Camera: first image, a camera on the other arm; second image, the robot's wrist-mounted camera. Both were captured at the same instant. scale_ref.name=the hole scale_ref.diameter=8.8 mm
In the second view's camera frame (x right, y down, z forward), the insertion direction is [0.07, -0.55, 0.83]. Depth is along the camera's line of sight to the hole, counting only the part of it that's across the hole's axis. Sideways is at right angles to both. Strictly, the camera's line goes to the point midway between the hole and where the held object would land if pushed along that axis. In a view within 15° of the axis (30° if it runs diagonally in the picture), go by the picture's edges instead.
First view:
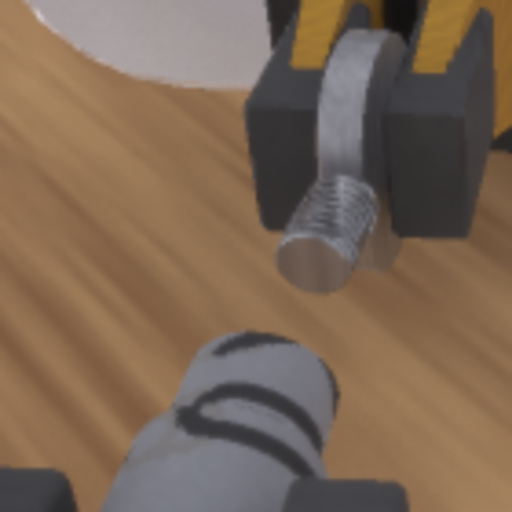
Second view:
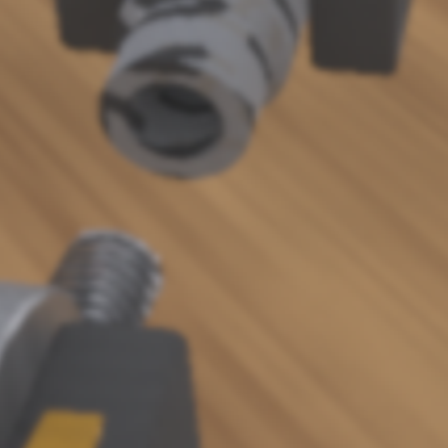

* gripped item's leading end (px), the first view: (311, 265)
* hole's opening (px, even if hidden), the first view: (264, 388)
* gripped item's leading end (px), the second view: (116, 264)
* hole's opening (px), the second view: (174, 121)
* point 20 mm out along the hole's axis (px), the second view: (104, 292)
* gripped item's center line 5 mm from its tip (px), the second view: (91, 312)
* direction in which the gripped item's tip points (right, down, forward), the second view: [0.15, -0.54, 0.83]
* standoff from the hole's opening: 0.017 m
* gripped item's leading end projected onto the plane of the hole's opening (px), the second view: (174, 121)
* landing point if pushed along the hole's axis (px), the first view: (263, 388)
